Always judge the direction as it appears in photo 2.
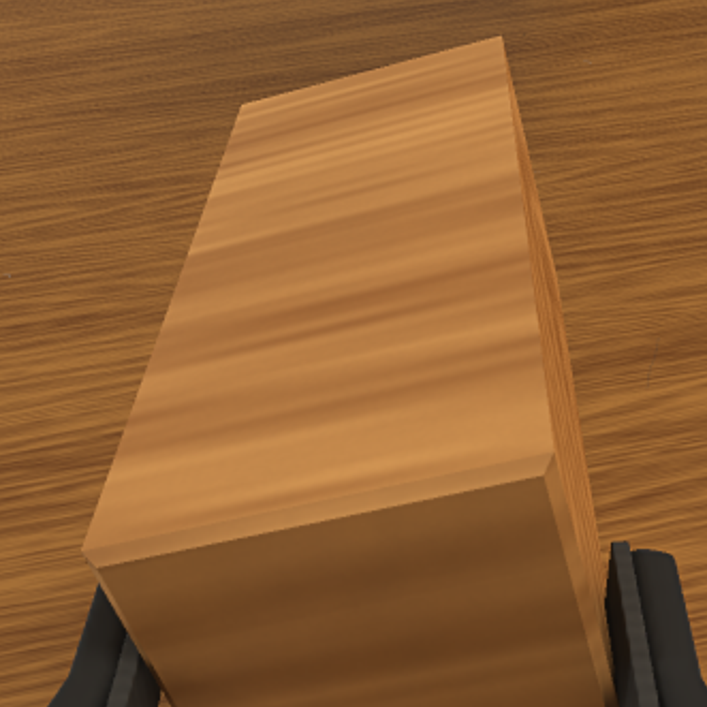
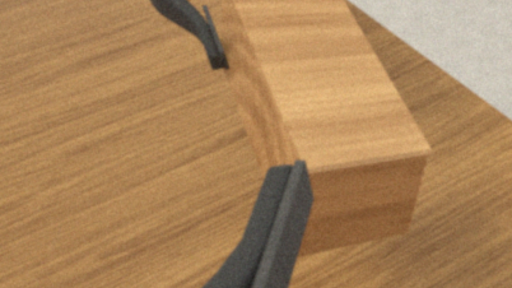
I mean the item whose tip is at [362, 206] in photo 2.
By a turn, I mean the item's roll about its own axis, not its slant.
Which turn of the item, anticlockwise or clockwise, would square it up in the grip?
anticlockwise

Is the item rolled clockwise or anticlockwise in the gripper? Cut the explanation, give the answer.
clockwise

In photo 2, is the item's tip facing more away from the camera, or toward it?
toward
